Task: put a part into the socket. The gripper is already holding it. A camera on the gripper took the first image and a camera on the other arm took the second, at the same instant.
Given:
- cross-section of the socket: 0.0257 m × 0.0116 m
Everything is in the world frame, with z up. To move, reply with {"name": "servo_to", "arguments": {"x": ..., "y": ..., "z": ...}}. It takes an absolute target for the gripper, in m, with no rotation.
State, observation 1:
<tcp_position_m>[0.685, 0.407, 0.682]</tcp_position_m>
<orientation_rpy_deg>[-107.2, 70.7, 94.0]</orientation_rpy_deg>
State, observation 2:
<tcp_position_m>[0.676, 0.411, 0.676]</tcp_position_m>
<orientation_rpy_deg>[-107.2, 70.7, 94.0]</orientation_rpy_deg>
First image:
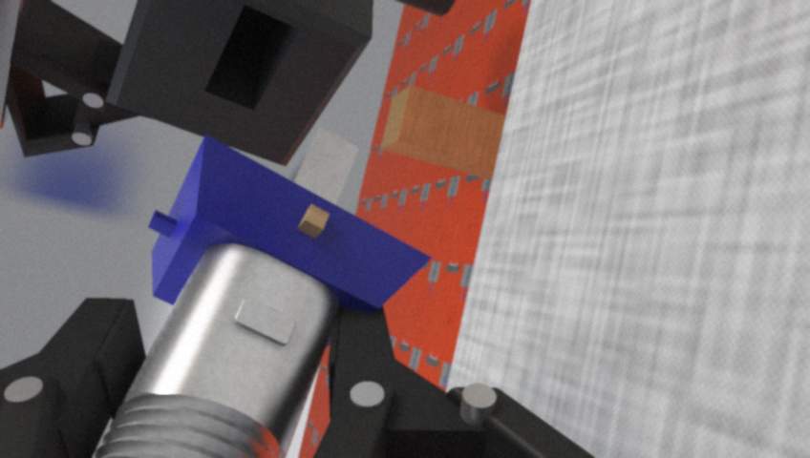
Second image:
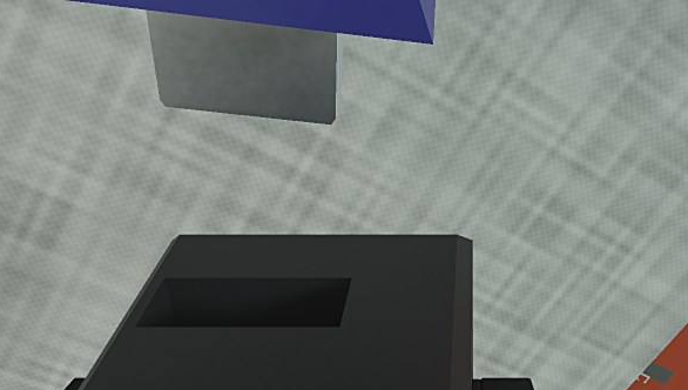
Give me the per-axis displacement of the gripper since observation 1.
[-0.009, 0.004, -0.006]
